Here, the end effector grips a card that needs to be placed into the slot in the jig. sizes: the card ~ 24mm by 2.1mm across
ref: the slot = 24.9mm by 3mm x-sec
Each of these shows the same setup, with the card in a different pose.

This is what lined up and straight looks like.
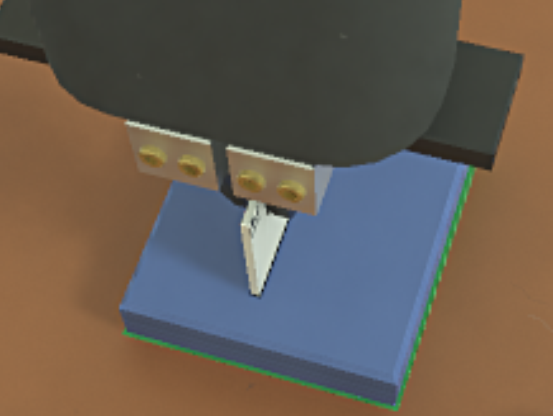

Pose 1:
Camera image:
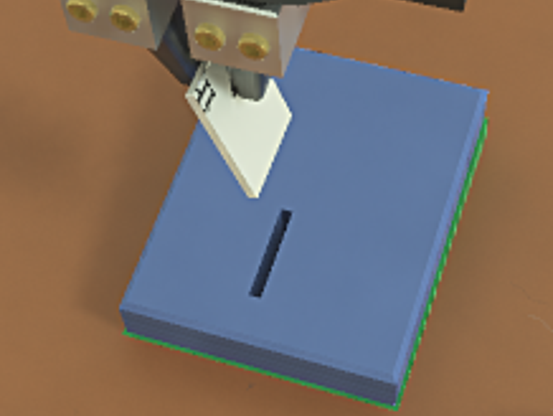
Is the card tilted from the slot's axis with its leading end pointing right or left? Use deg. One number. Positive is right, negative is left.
18.1
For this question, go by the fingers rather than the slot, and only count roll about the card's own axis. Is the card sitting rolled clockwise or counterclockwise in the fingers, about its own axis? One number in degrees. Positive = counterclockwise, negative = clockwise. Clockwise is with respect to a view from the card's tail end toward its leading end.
-0.8
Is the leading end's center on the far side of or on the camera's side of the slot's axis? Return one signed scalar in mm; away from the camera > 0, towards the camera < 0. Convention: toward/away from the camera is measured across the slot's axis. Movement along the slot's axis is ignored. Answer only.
6

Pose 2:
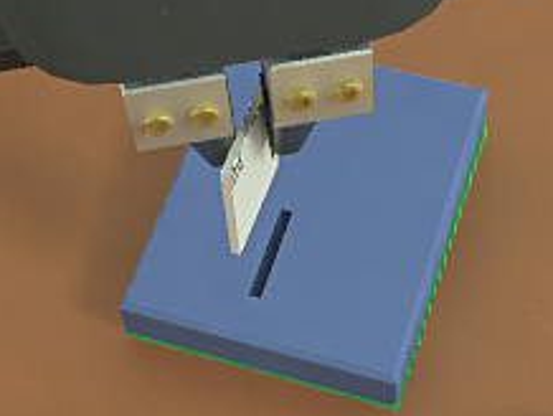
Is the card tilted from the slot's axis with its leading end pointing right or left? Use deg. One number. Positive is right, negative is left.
-1.2
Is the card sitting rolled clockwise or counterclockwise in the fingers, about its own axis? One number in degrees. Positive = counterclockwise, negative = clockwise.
-29.0
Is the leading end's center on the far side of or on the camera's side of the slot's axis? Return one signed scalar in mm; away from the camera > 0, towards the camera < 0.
-4
